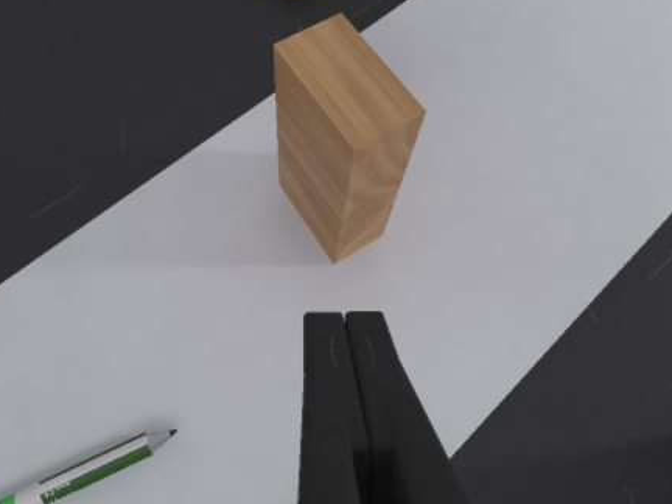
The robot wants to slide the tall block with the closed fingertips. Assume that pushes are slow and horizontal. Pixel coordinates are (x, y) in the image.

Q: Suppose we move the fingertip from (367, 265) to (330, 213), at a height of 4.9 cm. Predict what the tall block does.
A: It slides, and turns clockwise by about 15° (seen from above).
